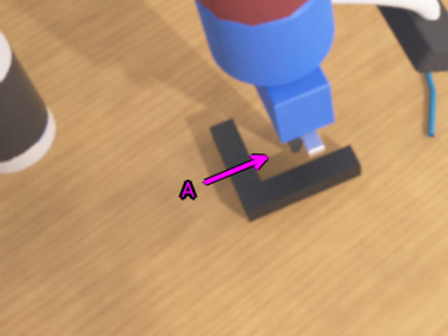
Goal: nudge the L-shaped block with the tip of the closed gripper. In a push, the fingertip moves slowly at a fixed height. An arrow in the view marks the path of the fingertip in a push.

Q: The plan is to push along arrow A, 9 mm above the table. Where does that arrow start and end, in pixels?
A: From (206, 182) to (264, 158)

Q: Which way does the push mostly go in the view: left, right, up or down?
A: right

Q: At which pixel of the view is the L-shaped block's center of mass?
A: (274, 173)

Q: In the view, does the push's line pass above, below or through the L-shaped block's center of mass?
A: Above it

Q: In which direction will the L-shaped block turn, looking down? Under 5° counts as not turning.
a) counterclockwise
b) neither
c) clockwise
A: c
